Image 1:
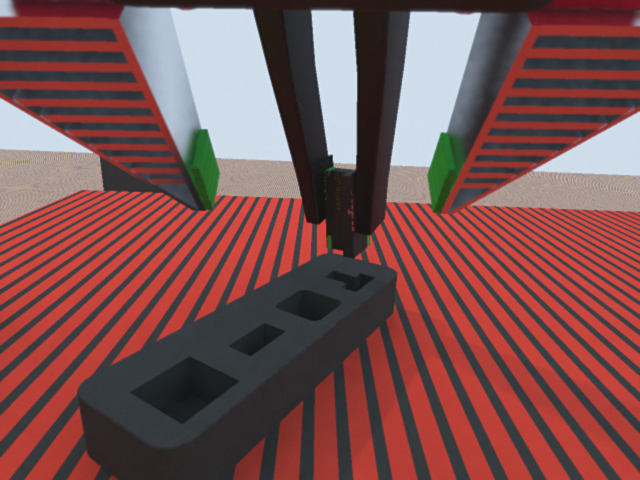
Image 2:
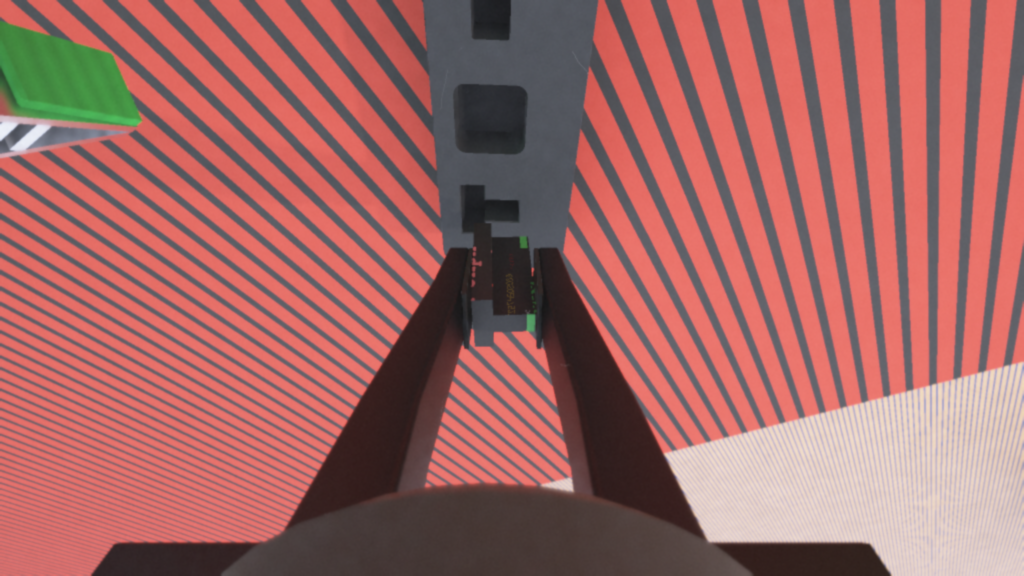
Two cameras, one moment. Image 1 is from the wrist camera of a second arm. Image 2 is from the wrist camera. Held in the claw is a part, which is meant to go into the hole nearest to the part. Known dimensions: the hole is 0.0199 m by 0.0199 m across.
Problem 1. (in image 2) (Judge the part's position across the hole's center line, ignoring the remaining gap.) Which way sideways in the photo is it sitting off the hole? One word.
right
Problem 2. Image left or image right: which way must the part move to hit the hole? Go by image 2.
Image left
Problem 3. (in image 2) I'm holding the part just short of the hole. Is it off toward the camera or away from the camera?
It's off away from the camera.
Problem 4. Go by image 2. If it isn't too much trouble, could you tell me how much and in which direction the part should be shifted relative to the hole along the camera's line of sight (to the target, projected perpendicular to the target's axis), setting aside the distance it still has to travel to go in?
4.4 mm toward the camera
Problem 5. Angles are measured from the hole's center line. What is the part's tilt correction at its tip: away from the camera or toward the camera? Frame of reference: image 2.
The tip needs 5° toward the camera.
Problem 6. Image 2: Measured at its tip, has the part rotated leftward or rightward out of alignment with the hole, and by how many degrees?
Leftward, 2°
